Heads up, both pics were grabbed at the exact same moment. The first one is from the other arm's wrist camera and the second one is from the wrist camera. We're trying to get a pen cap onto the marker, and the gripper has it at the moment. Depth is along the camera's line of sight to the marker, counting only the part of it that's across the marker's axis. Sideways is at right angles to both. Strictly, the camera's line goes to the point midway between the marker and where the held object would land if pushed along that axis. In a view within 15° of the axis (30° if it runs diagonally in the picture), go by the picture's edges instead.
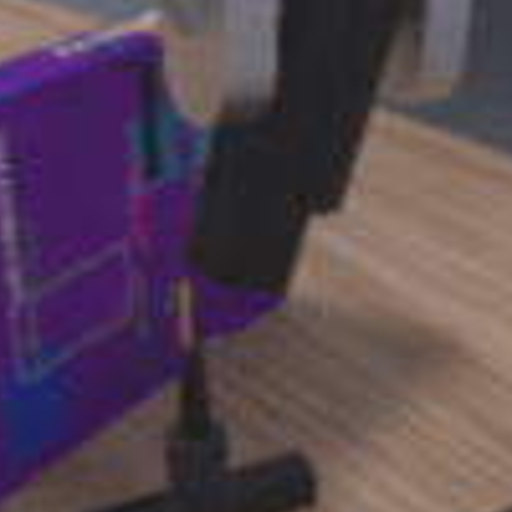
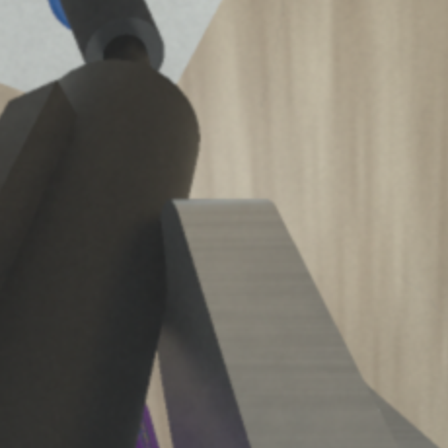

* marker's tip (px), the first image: [192, 347]
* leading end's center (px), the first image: [234, 272]
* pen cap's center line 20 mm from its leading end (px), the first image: [293, 68]
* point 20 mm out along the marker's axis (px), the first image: [185, 154]
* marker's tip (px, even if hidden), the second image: [147, 108]
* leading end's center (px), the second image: [117, 134]
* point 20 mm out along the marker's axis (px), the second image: [211, 257]
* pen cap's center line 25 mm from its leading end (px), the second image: [37, 357]
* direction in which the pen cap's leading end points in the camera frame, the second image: [0.29, -0.46, 0.84]
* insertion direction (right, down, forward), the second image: [-0.02, -0.48, 0.88]
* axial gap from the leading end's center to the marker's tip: 8.1 mm
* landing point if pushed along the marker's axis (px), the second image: [99, 83]
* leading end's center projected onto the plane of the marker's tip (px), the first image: [235, 347]
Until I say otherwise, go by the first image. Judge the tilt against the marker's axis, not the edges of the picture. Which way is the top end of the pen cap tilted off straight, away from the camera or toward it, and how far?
Away from the camera, 8 degrees
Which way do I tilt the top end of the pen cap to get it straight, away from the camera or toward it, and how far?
Toward the camera, 8 degrees
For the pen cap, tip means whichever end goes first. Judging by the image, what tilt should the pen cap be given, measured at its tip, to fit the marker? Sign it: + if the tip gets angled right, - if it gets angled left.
16°
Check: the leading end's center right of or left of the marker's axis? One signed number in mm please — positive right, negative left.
4.2
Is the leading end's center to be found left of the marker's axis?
no
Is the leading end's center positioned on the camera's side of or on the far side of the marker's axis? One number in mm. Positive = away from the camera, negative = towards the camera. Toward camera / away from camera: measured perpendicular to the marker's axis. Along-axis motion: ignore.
-0.2
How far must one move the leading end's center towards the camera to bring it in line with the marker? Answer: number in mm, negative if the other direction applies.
-0.2
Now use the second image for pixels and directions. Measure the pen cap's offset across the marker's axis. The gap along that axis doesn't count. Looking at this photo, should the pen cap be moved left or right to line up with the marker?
It should be moved right.
